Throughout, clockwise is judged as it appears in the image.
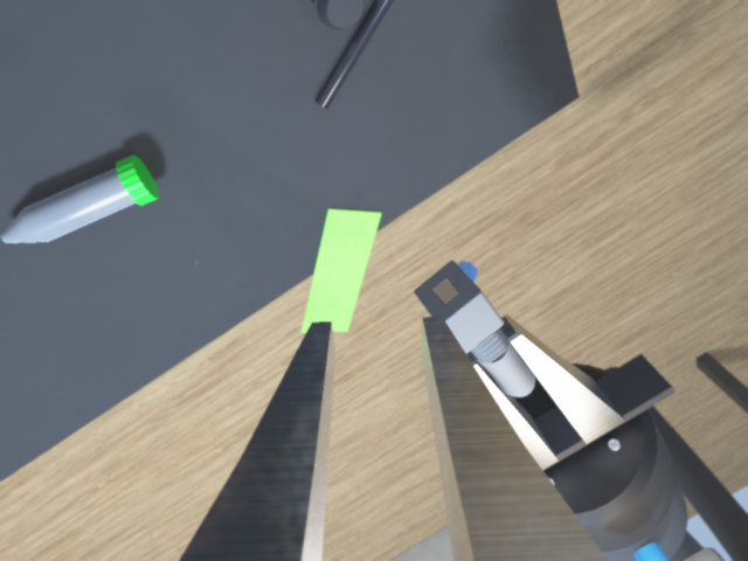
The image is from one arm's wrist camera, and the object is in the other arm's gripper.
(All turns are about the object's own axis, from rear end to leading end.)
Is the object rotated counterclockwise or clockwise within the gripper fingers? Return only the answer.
counterclockwise

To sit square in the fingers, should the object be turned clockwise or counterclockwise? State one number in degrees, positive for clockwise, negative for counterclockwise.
6
